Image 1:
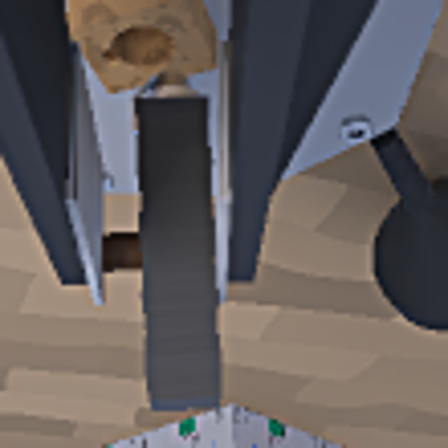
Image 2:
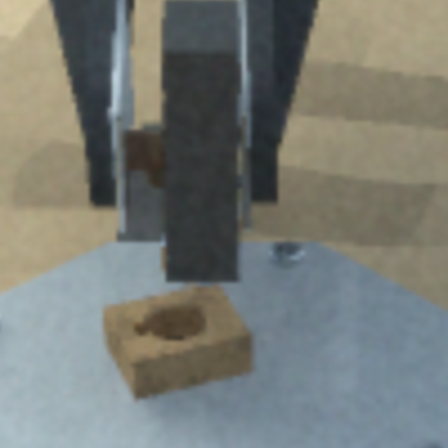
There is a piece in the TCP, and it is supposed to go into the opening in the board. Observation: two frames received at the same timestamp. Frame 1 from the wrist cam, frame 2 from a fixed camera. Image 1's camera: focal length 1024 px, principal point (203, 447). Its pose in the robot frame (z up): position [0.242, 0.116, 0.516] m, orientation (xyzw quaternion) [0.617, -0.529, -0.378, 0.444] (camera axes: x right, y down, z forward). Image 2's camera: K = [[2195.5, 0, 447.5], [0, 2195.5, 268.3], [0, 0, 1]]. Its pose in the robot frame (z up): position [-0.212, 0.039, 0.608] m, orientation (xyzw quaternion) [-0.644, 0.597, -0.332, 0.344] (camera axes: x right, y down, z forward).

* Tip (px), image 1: (170, 76)
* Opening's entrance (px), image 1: (144, 49)
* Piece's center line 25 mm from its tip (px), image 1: (177, 219)
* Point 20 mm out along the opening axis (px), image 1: (142, 148)
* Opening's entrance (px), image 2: (176, 320)
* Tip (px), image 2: (202, 281)
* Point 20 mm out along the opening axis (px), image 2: (170, 222)
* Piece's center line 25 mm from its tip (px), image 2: (201, 174)
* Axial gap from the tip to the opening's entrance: 7 mm
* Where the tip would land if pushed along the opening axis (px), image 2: (203, 314)
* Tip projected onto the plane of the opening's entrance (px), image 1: (170, 43)

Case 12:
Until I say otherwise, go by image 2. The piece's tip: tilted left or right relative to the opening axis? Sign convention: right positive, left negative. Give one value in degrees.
-2

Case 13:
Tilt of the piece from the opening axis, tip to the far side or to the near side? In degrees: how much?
13° to the far side

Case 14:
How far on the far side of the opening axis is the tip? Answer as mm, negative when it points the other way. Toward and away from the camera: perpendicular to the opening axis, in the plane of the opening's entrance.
1

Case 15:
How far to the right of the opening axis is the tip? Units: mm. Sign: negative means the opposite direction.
5

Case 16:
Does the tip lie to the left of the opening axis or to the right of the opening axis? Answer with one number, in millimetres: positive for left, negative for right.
-5

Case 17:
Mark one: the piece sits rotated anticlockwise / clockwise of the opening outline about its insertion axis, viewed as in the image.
clockwise

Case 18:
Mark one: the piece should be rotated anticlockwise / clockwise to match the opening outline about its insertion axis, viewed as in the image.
anticlockwise
